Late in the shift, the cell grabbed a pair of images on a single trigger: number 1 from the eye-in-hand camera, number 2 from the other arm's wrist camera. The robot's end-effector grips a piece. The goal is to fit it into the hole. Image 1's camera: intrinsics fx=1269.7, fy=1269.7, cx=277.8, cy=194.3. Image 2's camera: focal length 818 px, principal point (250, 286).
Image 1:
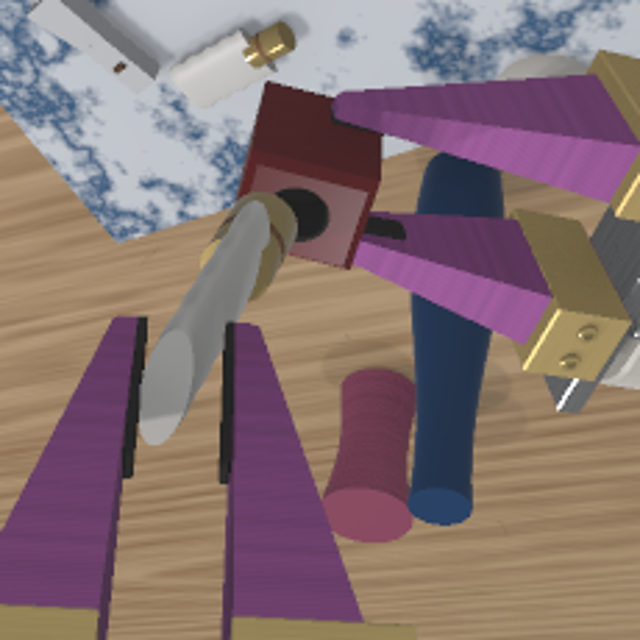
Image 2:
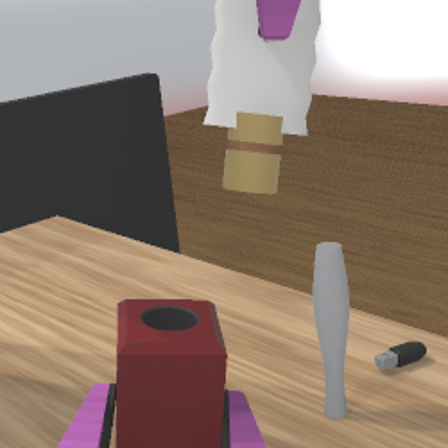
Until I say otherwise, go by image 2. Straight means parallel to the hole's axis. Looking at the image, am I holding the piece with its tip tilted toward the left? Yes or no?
Yes
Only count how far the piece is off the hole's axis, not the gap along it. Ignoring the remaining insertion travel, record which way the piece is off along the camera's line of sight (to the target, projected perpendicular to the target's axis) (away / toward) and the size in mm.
Away, 8.3 mm
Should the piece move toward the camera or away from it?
toward
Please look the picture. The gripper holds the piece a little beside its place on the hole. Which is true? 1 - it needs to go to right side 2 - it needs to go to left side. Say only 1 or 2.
2
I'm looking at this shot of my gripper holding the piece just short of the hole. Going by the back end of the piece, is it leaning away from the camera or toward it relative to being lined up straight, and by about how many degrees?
Away from the camera, 12°
